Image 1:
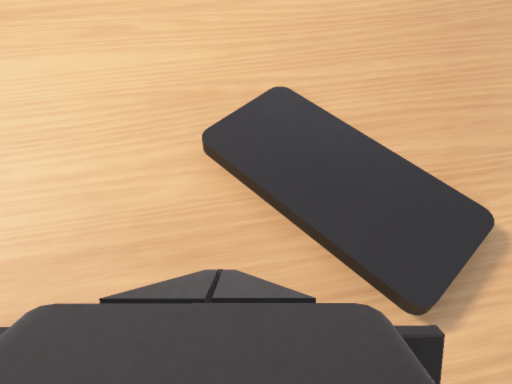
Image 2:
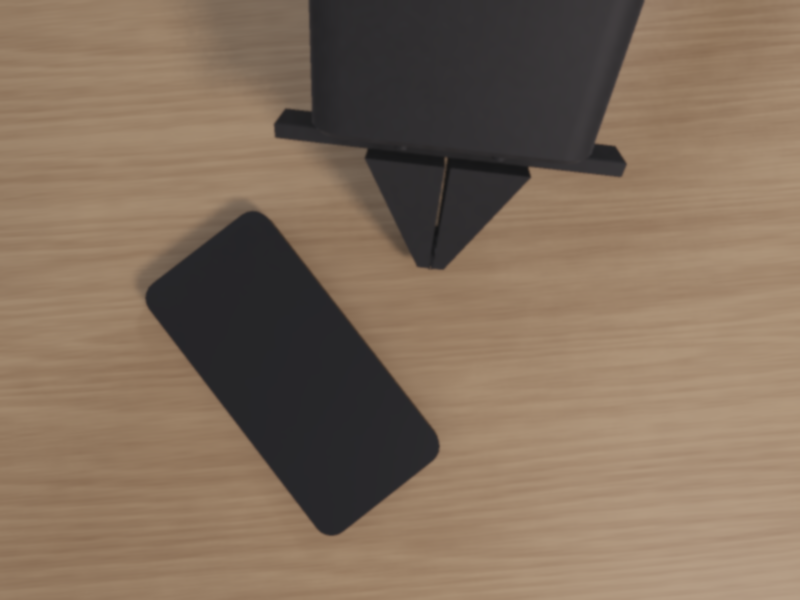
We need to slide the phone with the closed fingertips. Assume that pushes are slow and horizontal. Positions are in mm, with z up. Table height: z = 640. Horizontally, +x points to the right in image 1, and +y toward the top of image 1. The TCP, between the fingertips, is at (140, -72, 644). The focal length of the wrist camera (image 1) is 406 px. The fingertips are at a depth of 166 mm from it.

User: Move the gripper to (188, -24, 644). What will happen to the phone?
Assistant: It slides along with almost no turn.

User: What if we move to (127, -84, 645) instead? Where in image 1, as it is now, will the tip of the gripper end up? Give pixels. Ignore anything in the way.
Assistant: (184, 305)

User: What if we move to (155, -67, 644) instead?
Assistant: (257, 267)
